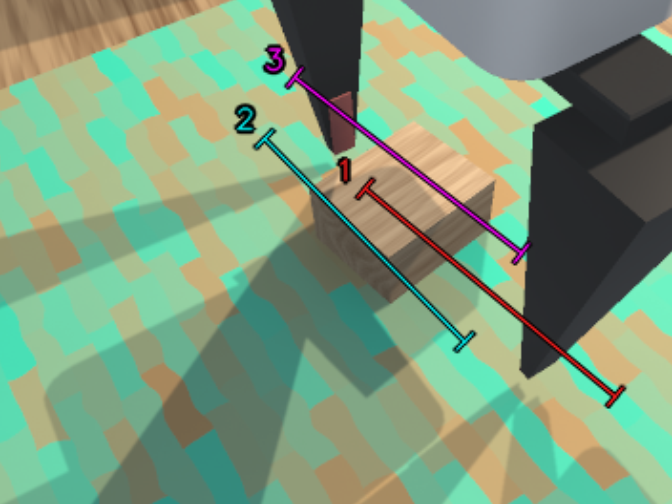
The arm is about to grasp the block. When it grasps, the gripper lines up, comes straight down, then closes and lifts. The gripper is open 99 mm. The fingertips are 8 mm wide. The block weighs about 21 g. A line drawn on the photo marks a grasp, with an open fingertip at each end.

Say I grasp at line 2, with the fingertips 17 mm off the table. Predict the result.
It's held firmly, and lifts cleanly.
